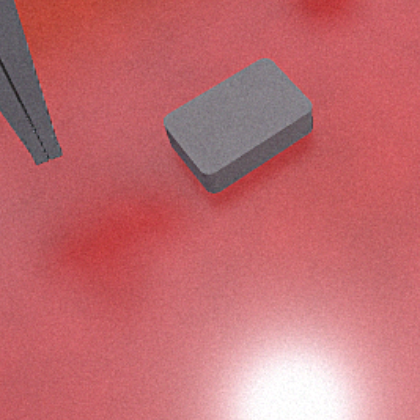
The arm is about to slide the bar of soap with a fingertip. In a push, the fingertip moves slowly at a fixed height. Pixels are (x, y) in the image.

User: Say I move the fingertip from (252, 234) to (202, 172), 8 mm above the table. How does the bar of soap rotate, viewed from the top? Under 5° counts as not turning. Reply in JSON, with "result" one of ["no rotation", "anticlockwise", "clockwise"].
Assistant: {"result": "clockwise"}

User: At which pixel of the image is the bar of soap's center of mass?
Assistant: (240, 123)

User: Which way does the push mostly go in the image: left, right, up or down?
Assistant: up
